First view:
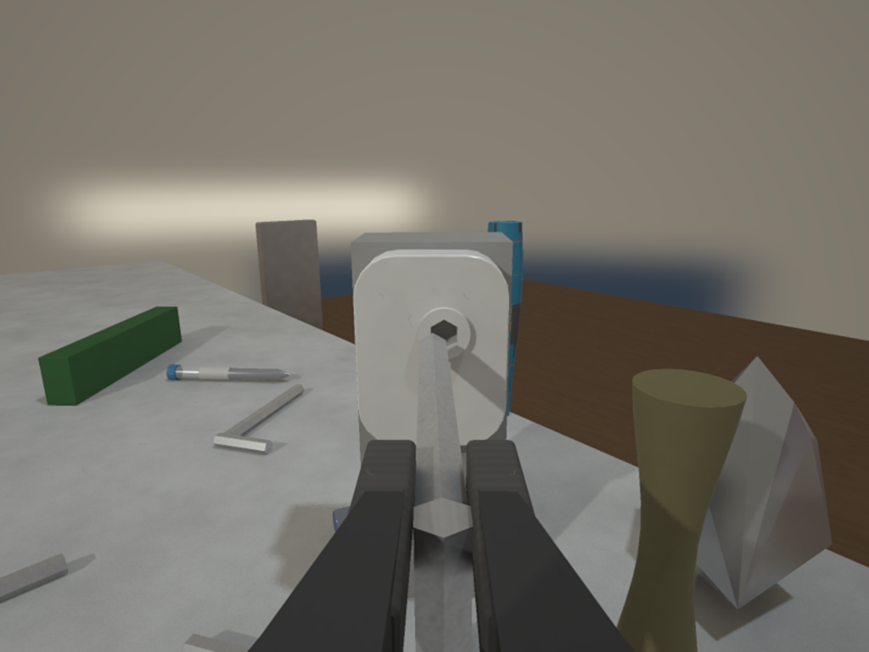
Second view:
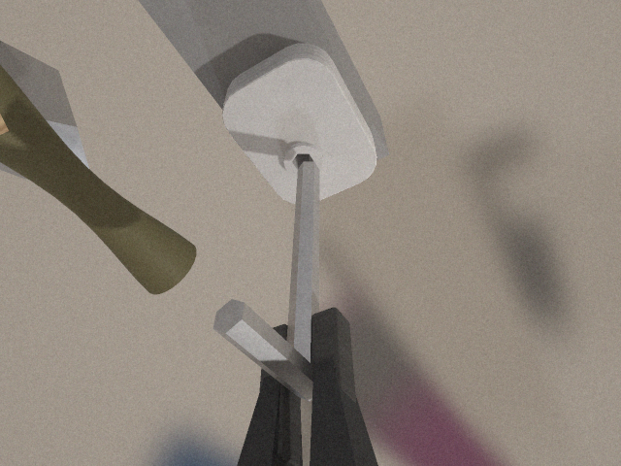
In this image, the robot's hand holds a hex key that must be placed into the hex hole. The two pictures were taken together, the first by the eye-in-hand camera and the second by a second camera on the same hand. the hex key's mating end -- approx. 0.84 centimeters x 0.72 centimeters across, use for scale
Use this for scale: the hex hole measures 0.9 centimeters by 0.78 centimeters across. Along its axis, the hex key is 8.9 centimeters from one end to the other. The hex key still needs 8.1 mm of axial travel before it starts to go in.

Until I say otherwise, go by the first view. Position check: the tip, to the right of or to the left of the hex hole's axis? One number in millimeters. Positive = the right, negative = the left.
-3

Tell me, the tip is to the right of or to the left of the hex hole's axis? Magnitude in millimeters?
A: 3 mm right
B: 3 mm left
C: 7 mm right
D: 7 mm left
B

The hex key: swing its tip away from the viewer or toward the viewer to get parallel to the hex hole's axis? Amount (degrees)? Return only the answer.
toward, 0.1°

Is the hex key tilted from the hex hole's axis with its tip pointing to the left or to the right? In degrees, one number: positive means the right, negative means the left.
-1.7

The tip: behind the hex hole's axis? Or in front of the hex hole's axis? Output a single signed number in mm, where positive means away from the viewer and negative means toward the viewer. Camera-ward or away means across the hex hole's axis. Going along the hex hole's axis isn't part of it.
+1

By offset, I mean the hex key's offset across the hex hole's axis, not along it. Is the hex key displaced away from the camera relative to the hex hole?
Yes

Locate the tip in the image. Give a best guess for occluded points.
x=432, y=347

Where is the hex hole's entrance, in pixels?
x=444, y=334

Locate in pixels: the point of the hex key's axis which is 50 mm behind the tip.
x=436, y=425

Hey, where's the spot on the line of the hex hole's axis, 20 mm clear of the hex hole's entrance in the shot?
x=444, y=356

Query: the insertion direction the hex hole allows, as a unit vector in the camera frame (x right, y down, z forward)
[0.01, -0.26, 0.97]

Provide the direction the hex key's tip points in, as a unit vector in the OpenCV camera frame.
[-0.02, -0.26, 0.97]

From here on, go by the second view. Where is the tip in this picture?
x=308, y=168

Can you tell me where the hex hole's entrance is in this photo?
x=303, y=162

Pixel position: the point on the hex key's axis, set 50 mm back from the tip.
x=305, y=269

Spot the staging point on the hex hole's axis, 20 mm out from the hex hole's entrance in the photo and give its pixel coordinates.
x=303, y=194

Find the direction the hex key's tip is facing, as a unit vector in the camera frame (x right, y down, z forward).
[0.03, -0.70, 0.71]

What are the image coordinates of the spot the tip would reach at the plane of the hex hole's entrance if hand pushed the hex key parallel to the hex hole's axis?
x=308, y=156

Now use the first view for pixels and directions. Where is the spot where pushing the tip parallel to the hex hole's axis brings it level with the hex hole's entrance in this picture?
x=433, y=338

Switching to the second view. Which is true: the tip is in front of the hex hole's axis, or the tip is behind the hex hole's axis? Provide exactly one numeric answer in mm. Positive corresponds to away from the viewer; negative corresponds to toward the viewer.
-3

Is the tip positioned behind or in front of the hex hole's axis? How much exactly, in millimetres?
in front, 3 mm

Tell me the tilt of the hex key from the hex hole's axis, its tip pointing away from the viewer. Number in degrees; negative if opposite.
-0.9
